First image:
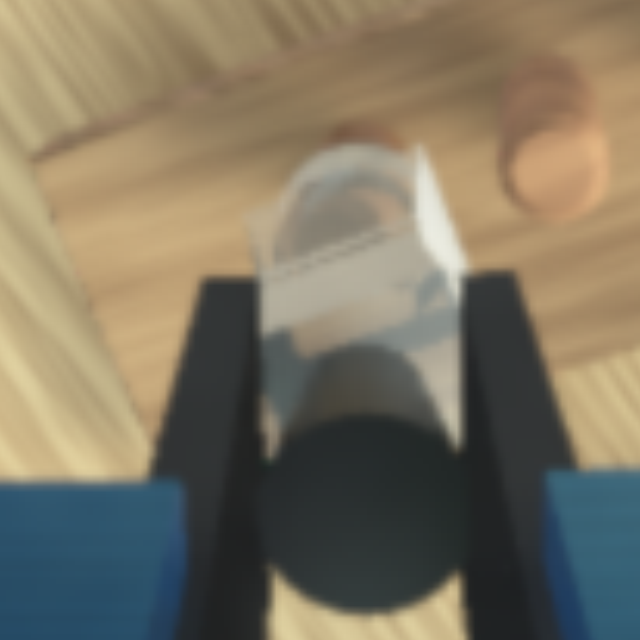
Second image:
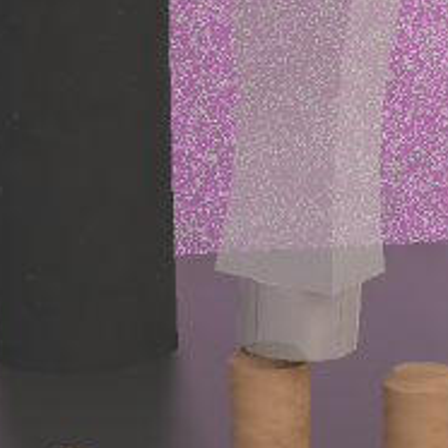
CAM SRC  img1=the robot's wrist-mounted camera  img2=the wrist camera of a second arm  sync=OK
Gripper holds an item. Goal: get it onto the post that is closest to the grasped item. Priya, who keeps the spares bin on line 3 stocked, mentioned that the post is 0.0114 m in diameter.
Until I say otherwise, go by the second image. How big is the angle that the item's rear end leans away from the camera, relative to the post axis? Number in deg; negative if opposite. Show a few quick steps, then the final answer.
If it were straight, the item would be seen about 76° from end-on
It's seen about 72° from end-on
Its rear end leans 76 - 72 = 4° nearer to the camera, so its leading end points further from the camera
=> -4
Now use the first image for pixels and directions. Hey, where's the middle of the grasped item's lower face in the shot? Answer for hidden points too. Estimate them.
(359, 225)
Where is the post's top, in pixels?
(332, 249)
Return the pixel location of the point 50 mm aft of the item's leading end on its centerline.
(364, 402)
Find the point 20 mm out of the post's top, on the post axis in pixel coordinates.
(308, 310)
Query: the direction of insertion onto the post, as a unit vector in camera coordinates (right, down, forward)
[0.07, -0.26, 0.96]
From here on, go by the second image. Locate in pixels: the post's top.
(268, 348)
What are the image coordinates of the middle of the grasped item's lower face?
(297, 342)
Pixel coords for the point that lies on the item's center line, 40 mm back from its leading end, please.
(313, 50)
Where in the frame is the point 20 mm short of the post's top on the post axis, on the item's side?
(265, 207)
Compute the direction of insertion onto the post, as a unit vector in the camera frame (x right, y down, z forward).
[0.00, 0.95, 0.30]
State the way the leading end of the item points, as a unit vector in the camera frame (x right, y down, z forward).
[-0.07, 0.93, 0.37]
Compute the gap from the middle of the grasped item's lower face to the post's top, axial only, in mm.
0.9 mm
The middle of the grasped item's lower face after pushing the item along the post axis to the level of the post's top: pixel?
(297, 349)
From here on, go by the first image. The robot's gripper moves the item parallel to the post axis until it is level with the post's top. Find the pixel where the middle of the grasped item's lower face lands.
(360, 223)
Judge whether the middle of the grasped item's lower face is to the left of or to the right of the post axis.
Right
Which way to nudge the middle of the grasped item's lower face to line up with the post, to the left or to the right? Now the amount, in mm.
Left, 1.8 mm
